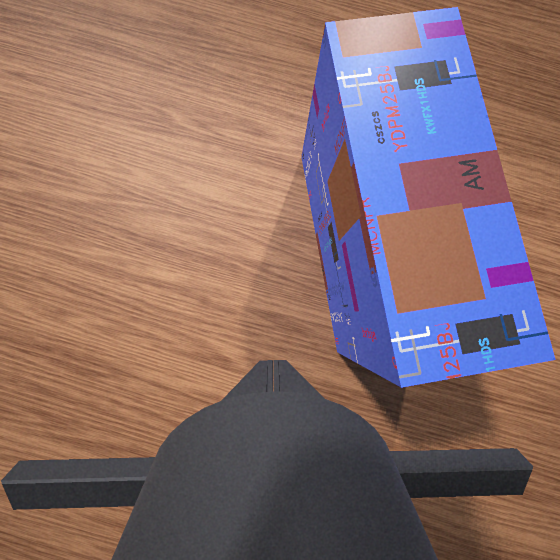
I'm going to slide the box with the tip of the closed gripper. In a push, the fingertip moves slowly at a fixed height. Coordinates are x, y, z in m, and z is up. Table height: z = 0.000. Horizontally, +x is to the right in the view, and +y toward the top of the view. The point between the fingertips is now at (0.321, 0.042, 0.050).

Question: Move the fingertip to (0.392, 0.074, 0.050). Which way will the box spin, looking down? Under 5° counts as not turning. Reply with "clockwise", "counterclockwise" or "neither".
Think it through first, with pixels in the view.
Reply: The push goes from (273, 363) to (434, 287).
In the view, it goes mostly right.
The center of mass is at (382, 221). Projected to the push's height, it's at (389, 215).
The push's line passes below the center of mass.
Pushing right, below the center of mass, turns it counterclockwise.
Answer: counterclockwise

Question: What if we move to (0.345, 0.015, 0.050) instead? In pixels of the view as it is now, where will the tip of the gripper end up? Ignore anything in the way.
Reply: (333, 431)

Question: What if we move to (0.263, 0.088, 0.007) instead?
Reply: (175, 271)
